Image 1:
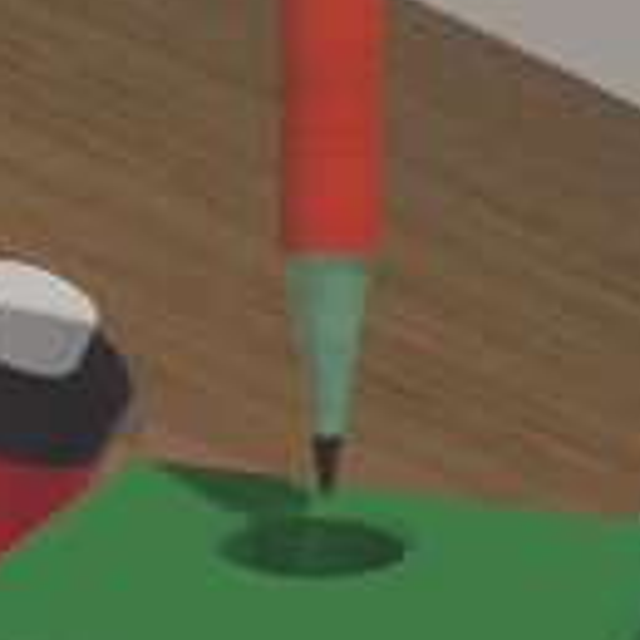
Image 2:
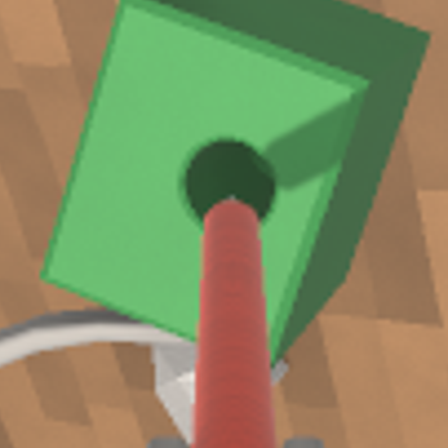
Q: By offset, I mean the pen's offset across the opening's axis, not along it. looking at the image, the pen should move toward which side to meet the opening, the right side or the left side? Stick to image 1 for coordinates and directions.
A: the left side
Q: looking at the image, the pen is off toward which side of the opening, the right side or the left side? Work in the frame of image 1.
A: the right side
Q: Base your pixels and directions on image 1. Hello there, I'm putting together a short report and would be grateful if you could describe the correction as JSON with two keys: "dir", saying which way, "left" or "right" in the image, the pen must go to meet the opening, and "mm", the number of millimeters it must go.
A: {"dir": "left", "mm": 1}
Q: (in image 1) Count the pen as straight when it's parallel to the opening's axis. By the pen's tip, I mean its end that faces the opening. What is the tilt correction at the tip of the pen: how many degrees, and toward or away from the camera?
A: 16.1° away from the camera
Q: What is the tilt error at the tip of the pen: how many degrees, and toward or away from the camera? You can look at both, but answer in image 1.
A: 16.1° toward the camera
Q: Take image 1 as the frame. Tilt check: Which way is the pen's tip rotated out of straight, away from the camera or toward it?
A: The tip is rotated 16.1° toward the camera.
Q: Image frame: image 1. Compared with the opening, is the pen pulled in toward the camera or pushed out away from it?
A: Pushed out
